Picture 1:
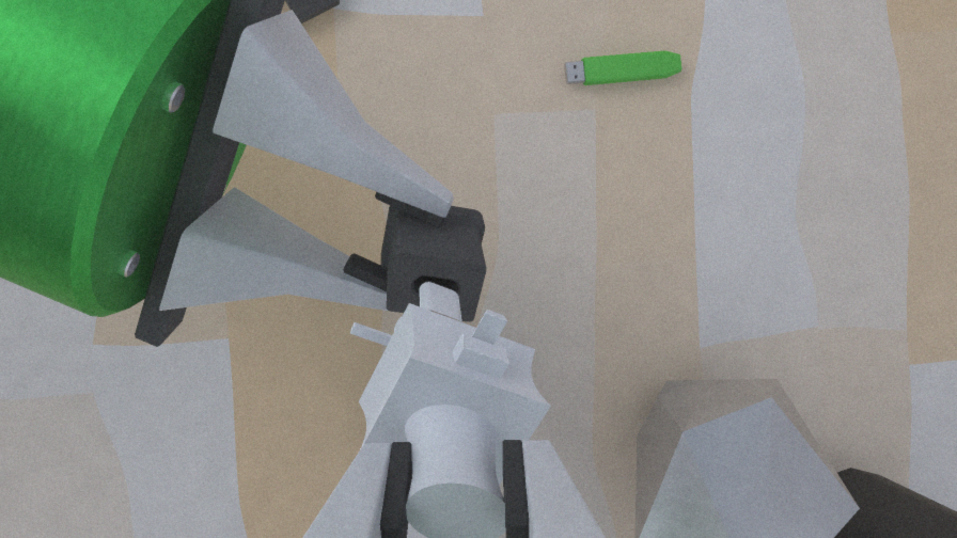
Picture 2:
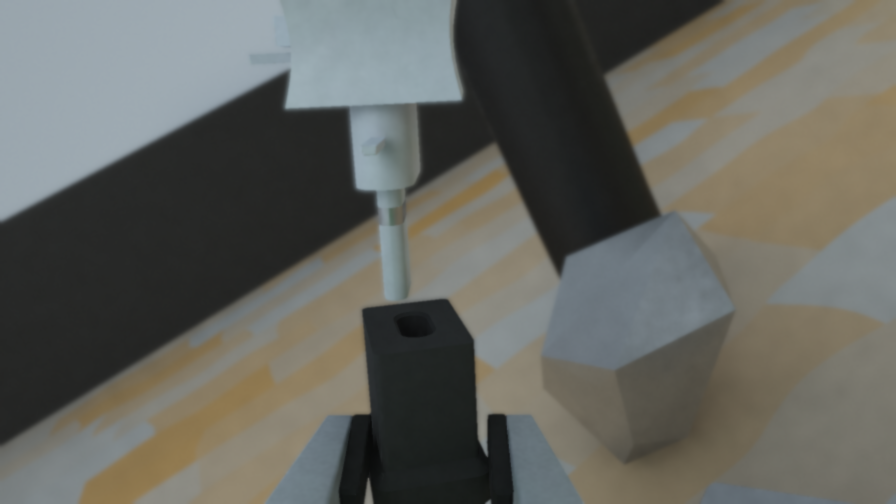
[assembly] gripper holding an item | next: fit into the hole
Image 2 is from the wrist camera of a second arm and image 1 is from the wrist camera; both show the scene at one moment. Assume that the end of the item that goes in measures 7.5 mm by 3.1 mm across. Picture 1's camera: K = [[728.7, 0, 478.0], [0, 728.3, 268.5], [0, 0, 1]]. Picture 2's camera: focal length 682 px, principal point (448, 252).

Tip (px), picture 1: (438, 293)
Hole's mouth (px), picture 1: (436, 288)
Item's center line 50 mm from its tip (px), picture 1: (457, 503)
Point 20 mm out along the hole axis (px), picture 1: (441, 349)
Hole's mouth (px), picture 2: (414, 323)
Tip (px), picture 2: (398, 291)
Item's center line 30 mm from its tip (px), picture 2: (381, 52)
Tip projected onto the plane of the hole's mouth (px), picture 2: (400, 325)
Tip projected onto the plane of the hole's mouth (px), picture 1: (437, 280)
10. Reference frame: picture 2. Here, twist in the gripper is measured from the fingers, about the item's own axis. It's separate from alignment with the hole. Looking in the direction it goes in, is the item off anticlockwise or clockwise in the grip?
clockwise
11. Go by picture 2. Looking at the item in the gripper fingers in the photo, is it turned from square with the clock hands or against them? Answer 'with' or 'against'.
with
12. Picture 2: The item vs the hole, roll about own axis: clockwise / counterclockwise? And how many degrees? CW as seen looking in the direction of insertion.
Clockwise, 14 degrees
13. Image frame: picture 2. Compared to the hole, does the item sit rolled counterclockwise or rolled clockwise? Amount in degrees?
Clockwise, 14 degrees
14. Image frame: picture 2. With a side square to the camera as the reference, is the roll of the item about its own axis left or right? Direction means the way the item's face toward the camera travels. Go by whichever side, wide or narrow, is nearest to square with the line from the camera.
Left
